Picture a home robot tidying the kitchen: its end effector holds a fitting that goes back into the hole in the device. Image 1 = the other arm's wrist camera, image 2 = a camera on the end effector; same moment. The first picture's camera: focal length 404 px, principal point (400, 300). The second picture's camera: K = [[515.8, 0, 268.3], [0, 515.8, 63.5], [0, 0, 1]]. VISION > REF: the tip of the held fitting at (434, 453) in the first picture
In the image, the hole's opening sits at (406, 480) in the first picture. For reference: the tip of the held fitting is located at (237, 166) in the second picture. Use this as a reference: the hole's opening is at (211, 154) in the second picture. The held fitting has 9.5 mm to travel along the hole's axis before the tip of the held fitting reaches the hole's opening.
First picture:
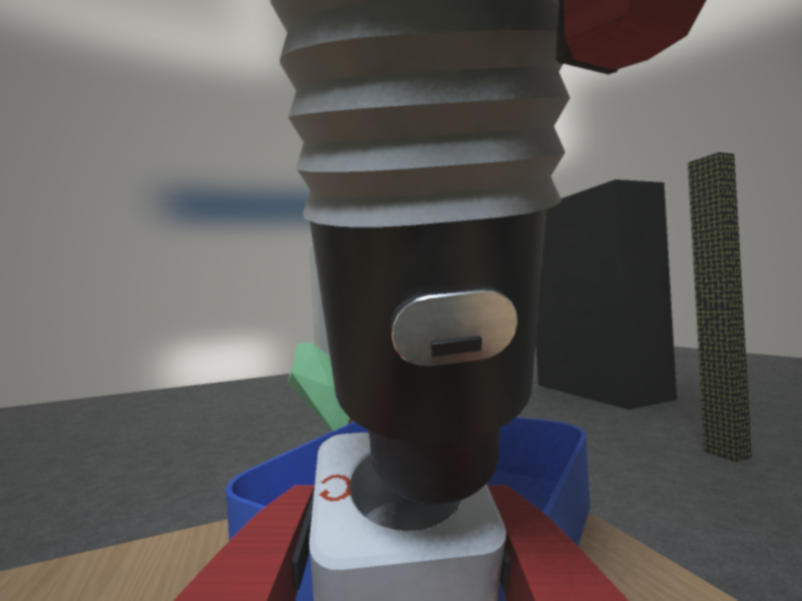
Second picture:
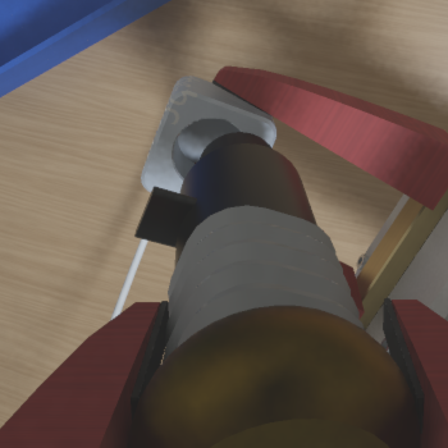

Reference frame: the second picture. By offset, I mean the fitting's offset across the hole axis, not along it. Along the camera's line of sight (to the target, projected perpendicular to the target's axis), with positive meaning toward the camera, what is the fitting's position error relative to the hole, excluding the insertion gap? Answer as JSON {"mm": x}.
{"mm": 1}
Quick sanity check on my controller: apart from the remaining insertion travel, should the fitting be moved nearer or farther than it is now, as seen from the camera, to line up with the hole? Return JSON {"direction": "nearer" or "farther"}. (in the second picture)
{"direction": "farther"}
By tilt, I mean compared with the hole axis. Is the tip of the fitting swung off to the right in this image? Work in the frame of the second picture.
No.
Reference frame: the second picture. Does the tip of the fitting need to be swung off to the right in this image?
Yes.
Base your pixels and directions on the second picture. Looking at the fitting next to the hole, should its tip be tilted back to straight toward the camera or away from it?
Its tip should be tilted back away from the camera.
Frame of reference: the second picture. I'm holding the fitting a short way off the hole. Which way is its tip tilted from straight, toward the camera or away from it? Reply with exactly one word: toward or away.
toward
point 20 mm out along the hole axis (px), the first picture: (409, 373)
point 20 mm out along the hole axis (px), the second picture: (210, 191)
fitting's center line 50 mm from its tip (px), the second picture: (262, 345)
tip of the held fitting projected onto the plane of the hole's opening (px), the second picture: (236, 150)
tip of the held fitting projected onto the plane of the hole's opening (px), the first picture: (431, 504)
